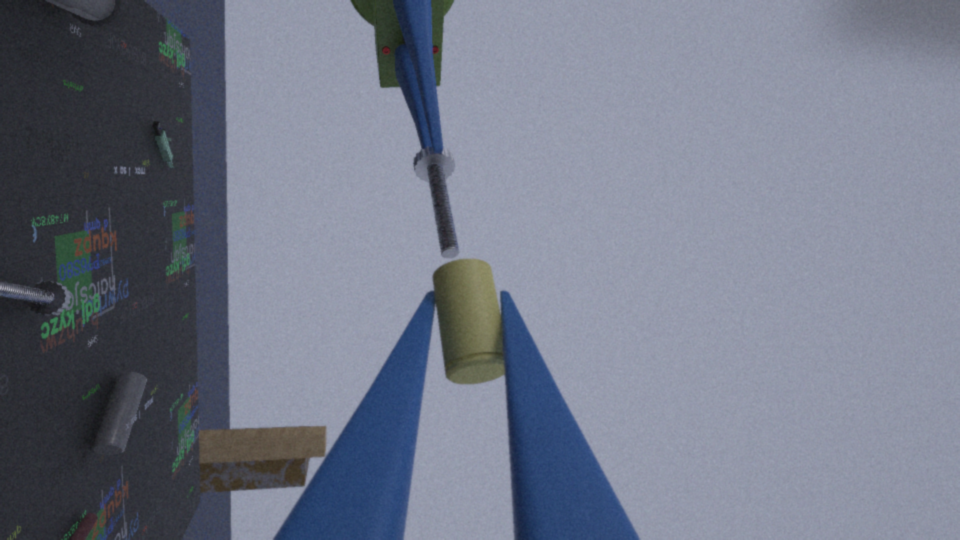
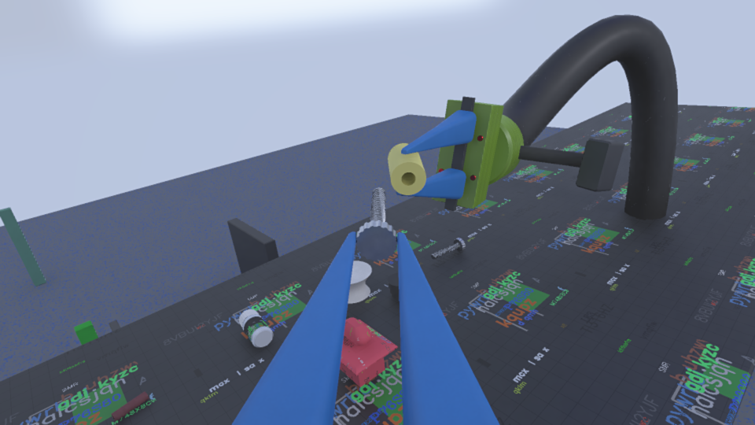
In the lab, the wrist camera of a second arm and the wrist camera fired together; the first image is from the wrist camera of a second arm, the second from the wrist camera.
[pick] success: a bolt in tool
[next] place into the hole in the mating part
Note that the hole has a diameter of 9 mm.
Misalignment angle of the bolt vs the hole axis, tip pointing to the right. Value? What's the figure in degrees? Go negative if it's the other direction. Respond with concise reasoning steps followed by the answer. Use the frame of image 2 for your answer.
Tip at (379, 193)
50 mm back along its center line: (376, 239)
If it were straight, that would be at (382, 238)
The difference has a component of 5.5 px to the left
At about 2.14 px/mm, that's 5.5 / 2.14 = 2.6 mm
Its back end leans asin(2.6 / 50) = 3° that way, so its tip points to the right
Answer: +3

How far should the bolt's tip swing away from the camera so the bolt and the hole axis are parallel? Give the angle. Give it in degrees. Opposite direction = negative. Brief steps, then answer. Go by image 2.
If it were straight, the bolt would be seen about 25° from end-on
It's seen about 25° from end-on
Its back end leans 25 - 25 = 0°
Answer: 0
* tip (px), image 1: (450, 253)
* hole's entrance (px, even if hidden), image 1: (462, 274)
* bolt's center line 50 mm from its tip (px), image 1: (434, 166)
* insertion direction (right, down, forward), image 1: [0.16, 0.86, -0.49]
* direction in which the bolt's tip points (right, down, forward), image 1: [0.18, 0.83, -0.53]
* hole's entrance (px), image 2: (408, 178)
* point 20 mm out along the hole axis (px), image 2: (411, 192)
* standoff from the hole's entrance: 20.9 mm
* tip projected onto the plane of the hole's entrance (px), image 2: (378, 179)
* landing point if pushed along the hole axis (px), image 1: (457, 298)

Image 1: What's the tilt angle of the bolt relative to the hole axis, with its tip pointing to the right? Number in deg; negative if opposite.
+1
